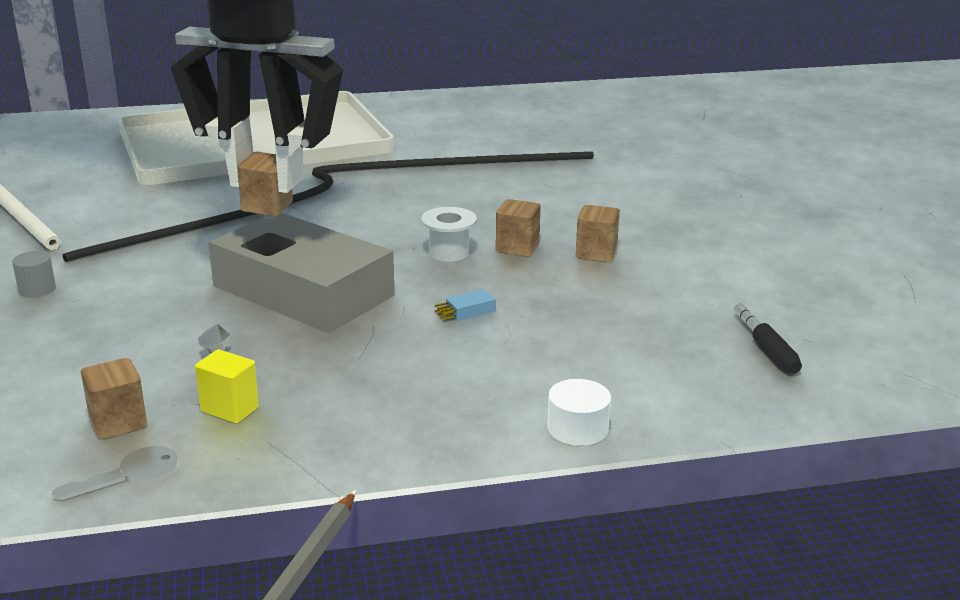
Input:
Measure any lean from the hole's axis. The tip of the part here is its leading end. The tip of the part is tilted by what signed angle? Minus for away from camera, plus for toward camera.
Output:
-2.6°
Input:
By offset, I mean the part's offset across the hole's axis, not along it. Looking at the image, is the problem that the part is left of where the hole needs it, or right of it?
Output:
It's right of it.
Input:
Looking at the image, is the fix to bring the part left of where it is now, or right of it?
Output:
The fix is to bring it left.
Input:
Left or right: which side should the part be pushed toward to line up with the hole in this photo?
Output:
left
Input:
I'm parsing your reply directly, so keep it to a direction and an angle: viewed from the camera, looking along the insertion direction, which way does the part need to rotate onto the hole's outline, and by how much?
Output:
clockwise 20.6°
